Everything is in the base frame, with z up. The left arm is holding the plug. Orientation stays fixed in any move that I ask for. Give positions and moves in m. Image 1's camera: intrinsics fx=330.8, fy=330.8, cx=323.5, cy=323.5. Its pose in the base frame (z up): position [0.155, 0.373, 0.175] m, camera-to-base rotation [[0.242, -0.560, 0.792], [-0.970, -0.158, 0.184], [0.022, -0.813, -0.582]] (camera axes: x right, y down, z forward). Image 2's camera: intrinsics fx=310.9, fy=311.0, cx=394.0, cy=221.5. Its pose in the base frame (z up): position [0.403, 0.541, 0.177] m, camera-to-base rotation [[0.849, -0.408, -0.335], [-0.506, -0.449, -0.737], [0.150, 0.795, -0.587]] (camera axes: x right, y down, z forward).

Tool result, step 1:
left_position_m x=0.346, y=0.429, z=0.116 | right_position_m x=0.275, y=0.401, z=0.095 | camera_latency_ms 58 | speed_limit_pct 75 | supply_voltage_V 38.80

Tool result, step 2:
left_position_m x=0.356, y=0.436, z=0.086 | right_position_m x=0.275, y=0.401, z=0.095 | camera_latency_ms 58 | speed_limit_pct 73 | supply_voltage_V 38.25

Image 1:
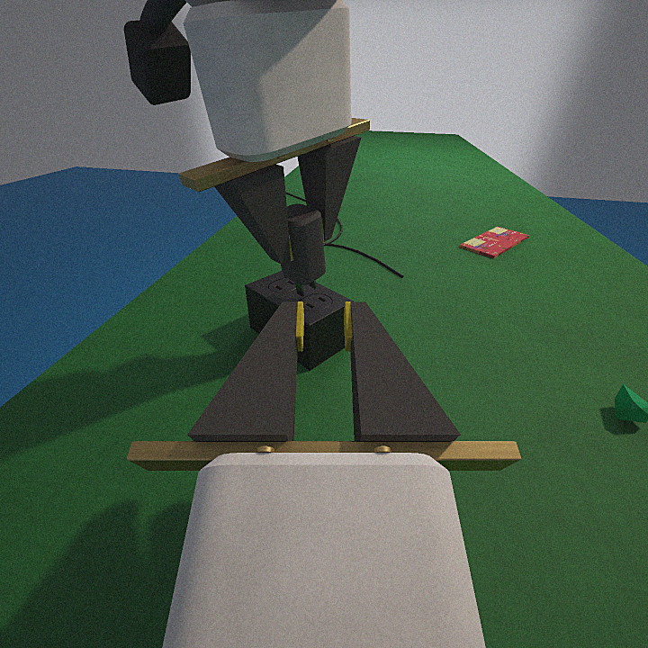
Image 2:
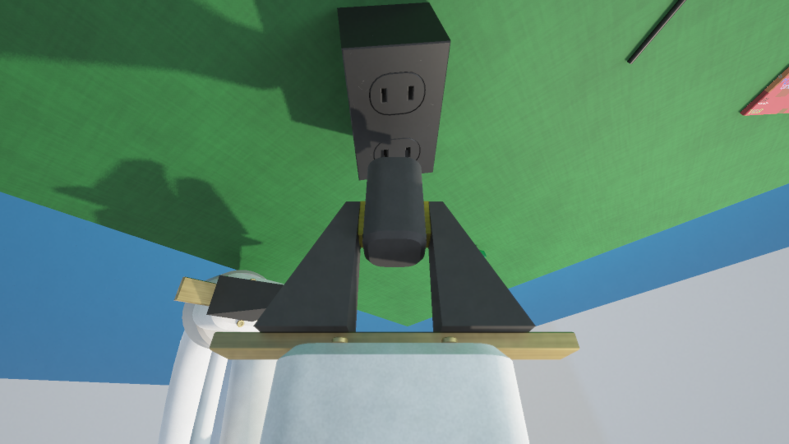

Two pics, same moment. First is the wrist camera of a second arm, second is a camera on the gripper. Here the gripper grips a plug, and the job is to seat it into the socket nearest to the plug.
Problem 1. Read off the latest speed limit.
73%
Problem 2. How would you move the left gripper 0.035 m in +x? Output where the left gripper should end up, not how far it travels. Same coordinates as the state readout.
x=0.391, y=0.436, z=0.086
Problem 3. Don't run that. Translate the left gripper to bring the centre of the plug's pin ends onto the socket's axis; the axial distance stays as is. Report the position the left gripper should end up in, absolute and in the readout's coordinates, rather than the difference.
x=0.355, y=0.429, z=0.086
